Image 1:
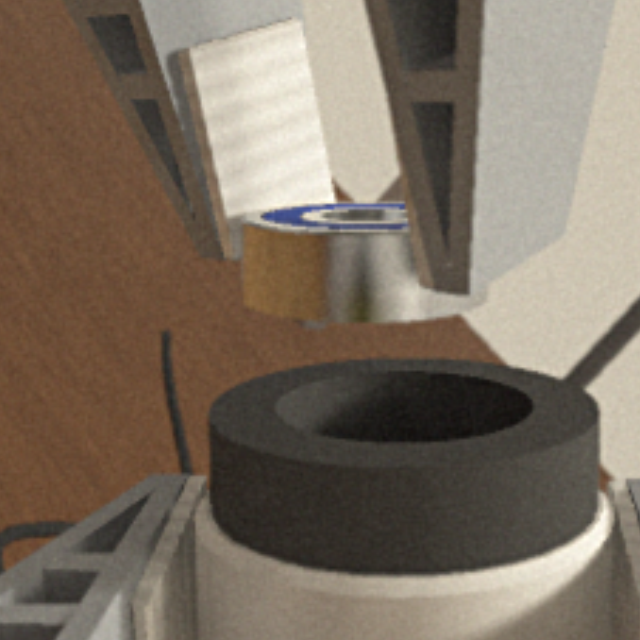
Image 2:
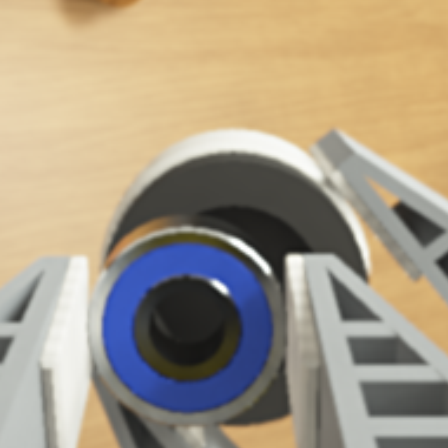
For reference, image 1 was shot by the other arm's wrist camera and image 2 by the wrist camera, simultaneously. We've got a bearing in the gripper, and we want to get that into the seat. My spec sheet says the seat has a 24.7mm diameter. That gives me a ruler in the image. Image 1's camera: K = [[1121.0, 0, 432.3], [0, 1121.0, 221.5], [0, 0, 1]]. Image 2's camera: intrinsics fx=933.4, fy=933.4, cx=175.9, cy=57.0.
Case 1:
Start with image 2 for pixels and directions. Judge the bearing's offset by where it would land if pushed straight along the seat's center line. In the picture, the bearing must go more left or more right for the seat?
More right
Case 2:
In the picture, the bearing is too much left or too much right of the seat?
Too much left
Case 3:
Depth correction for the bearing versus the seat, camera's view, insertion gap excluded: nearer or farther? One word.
farther
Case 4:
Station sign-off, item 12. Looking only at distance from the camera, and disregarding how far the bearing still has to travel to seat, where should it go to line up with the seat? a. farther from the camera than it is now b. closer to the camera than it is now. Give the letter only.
a
